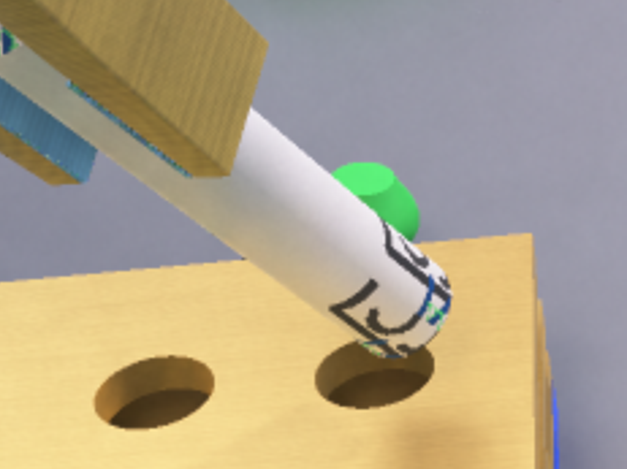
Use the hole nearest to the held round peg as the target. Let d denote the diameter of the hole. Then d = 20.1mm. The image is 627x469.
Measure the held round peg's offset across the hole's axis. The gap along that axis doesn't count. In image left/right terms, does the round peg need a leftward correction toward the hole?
Yes
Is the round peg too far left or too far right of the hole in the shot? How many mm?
Right, 6.7 mm
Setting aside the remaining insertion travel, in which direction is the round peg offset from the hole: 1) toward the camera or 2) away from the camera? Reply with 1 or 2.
1
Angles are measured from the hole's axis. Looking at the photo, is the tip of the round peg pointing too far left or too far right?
It's pointing too far right.
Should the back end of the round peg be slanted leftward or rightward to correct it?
It should be slanted rightward.
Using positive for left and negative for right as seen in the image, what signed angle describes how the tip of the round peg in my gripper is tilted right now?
-27°
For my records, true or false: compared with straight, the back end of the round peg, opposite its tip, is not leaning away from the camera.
True
